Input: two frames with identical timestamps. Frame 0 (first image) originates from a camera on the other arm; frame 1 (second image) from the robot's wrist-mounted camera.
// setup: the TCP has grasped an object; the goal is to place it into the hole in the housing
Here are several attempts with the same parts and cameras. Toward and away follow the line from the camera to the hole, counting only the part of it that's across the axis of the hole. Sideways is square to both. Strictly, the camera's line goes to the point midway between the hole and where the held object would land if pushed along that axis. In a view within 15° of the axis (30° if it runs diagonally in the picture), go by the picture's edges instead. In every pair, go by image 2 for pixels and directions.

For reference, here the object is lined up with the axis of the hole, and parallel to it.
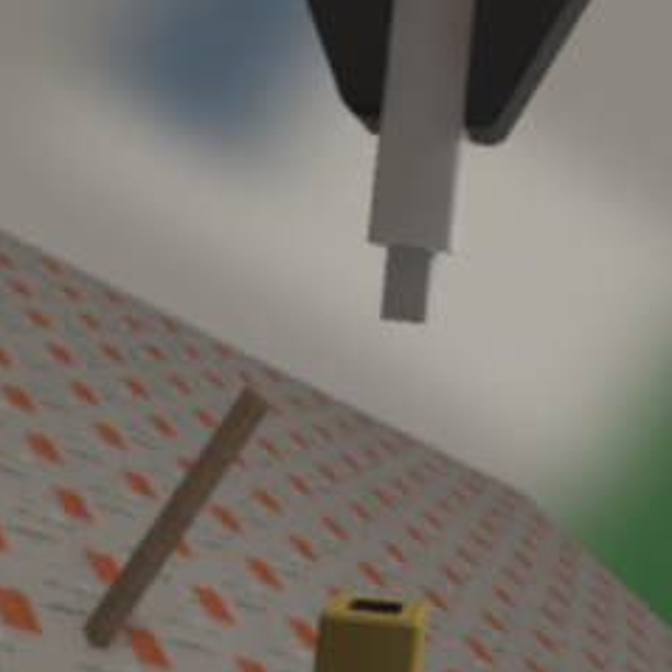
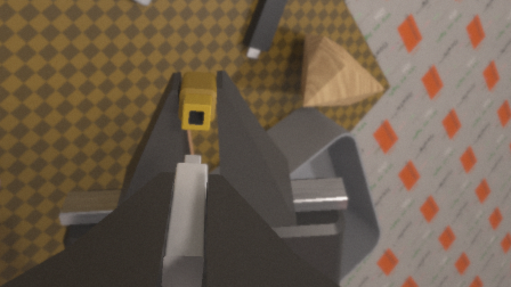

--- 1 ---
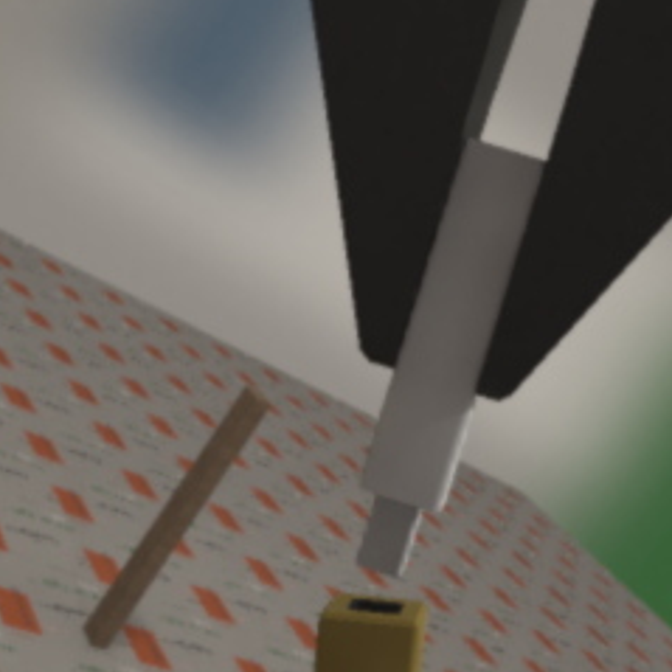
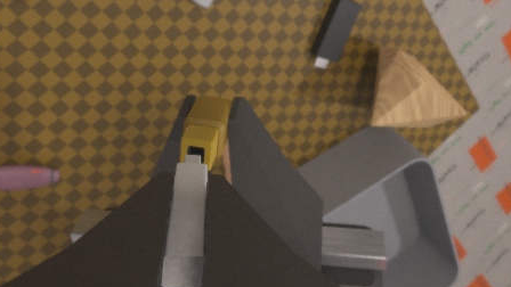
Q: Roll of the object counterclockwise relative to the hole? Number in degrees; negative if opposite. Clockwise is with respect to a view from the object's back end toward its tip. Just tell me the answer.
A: 0

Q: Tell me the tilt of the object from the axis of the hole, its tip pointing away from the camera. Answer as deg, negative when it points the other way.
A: 5

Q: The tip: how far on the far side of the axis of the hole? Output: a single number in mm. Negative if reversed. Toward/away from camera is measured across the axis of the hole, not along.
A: 0.1

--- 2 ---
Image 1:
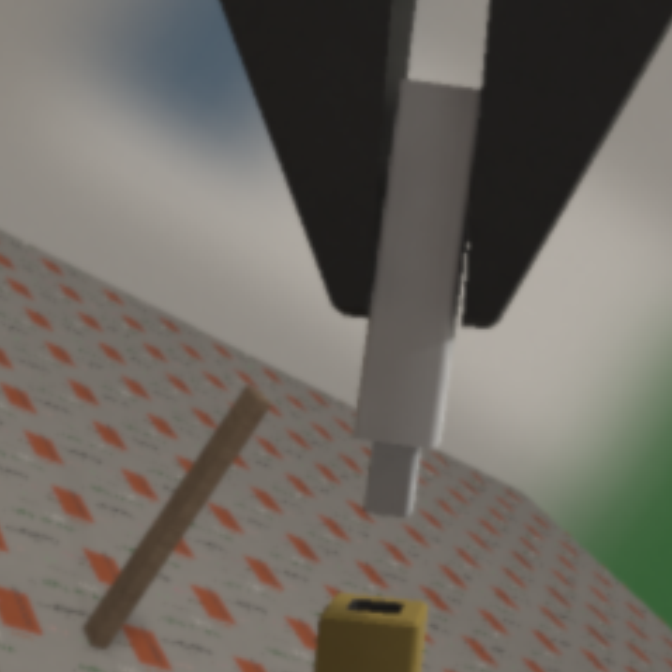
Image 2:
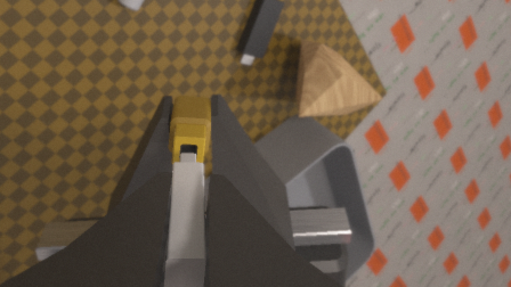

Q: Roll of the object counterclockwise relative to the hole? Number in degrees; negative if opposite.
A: 1

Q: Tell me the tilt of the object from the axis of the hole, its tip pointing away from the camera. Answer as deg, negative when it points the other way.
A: -1

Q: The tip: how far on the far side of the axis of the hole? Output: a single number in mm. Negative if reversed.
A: -2.3
